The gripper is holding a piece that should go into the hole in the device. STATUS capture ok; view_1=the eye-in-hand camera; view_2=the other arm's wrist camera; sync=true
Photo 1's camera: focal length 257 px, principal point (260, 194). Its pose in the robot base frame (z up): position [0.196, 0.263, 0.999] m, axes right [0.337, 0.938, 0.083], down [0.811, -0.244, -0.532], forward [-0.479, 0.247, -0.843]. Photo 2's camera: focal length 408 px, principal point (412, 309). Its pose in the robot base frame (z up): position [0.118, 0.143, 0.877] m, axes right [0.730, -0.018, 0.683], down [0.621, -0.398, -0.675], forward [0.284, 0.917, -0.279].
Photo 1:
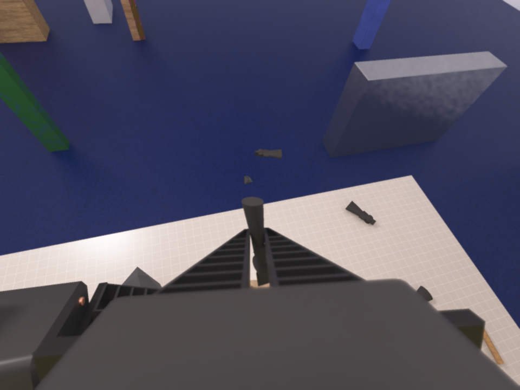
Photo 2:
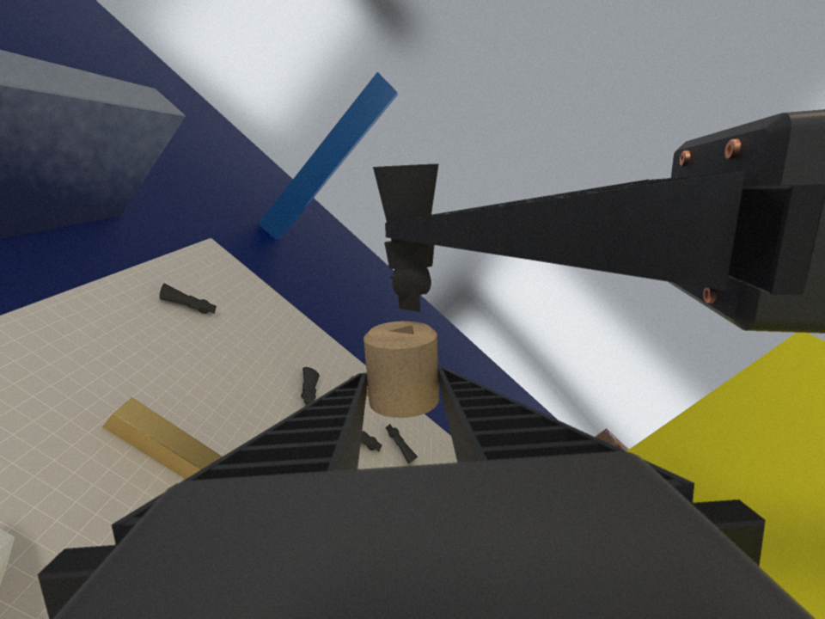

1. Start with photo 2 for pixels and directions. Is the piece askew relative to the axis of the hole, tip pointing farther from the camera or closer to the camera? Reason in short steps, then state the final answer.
If it were straight, the piece would be seen about 74° from end-on
It's seen about 70° from end-on
Its rear end leans 74 - 70 = 4° closer to the camera, so its tip points farther from the camera
Final answer: Farther
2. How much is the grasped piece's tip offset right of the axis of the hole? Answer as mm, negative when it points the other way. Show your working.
Tip at (412, 308), hole at (404, 329)
Gap along the axis ≈ 7.0 mm
Pushed straight in, it lands at (413, 324)
Its miss has a component of 9.9 px right
Scale that way ≈ 2.52 px/mm
Offset = 9.9 / 2.52 = 3.9 mm
Final answer: 3.9
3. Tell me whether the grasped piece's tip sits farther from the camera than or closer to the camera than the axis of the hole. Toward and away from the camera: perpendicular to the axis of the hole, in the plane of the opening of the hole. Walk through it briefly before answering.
Photo 2: tip at (412, 308), hole at (404, 329)
Photo 1: tip at (263, 282), hole at (254, 290)
Let g be the gap along the axis, d the offset away from photo 2's camera, and s the offset to the right in photo 2
s ≈ 3.9 mm
In photo 2 it looks 8.3 mm out along the axis: 0.95 g + 0.32 d = 8.3
In photo 1 it looks 6.2 mm across the axis (right is positive): 0.97 d + 0.25 s = 6.2
Solving: g = 6.9 mm, d = 5.4 mm
Final answer: Farther
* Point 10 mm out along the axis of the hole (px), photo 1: (253, 276)
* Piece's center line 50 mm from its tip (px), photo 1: (253, 207)
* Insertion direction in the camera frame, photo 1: [0.05, 0.98, 0.21]
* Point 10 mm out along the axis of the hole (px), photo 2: (402, 305)
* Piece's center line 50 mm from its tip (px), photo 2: (406, 176)
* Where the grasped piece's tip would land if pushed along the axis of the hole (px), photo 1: (264, 292)
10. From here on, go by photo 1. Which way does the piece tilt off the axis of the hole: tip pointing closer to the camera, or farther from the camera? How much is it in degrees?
Farther, 1°
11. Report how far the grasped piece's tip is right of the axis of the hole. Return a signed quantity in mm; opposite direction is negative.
6.3
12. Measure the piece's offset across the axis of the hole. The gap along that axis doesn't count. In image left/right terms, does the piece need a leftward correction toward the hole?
Yes
